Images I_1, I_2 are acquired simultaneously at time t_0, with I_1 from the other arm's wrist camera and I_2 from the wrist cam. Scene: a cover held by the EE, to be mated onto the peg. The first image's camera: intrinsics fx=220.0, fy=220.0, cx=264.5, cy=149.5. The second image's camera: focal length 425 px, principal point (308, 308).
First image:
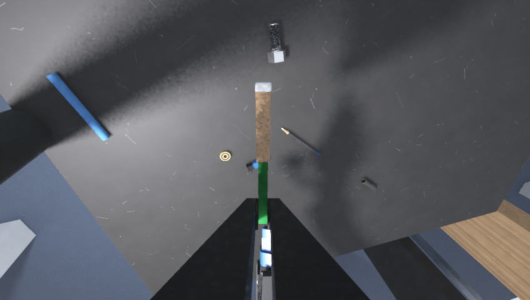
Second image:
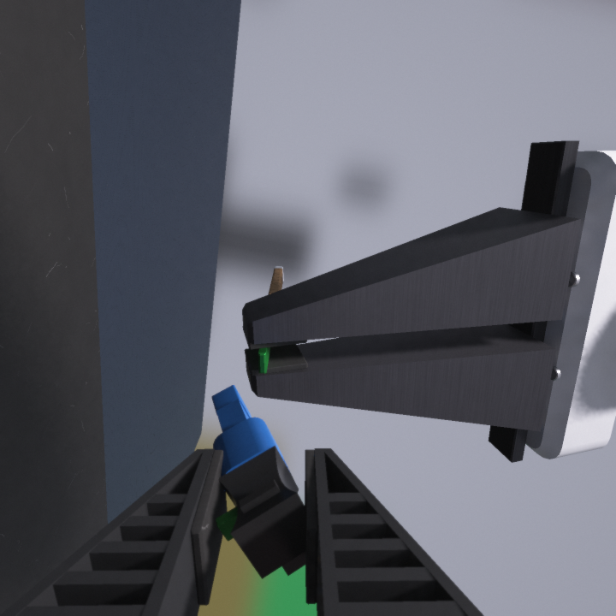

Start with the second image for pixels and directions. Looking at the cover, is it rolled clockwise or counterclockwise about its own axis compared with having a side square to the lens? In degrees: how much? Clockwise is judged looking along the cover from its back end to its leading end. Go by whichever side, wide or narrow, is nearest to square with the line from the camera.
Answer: 8° counterclockwise
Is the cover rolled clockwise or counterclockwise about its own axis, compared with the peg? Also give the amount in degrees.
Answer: 22° counterclockwise
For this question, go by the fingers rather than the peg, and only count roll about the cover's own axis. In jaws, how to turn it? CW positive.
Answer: +22°
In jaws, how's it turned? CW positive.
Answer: -22°
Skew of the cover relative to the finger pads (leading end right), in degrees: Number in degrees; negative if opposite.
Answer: -19
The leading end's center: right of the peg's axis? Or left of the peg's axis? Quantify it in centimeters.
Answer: 0.6 cm left
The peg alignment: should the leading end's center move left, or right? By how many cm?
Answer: 0.6 cm right
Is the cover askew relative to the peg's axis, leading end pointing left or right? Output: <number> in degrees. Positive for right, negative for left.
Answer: -18
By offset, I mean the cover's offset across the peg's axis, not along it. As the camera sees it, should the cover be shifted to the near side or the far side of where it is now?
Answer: the near side
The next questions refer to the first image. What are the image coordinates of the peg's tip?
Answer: (262, 223)
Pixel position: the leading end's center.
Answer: (269, 227)
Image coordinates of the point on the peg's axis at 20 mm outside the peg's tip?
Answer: (262, 241)
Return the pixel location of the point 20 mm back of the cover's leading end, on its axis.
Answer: (269, 250)
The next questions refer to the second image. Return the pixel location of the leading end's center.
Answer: (231, 405)
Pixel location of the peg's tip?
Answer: (262, 364)
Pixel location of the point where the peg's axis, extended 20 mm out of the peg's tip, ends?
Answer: (255, 400)
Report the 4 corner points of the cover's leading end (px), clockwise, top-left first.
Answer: (210, 396), (233, 383), (250, 414), (228, 426)
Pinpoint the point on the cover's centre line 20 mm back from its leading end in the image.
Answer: (247, 451)
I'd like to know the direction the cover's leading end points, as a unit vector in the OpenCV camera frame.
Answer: [-0.35, -0.30, 0.89]
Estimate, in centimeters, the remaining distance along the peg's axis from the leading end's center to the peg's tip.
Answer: 1.3 cm
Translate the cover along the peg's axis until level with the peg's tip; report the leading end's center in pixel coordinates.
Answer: (237, 382)
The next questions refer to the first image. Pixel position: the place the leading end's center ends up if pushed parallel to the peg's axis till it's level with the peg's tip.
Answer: (269, 216)
